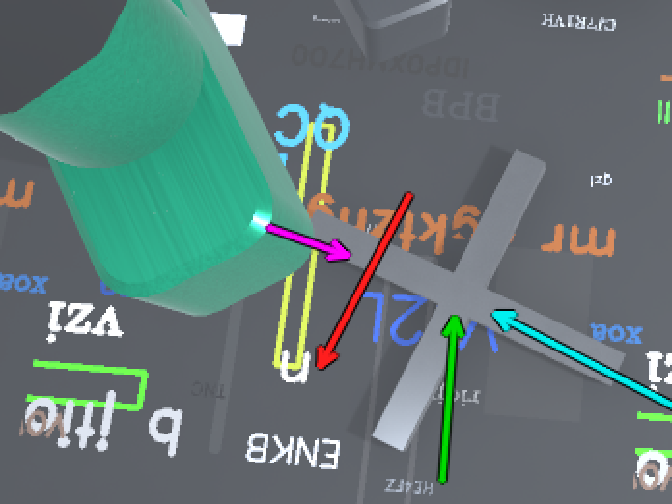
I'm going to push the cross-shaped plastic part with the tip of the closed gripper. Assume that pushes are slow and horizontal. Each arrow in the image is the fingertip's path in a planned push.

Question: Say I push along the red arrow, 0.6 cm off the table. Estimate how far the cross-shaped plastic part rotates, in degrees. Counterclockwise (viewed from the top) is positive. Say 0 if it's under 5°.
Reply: 44
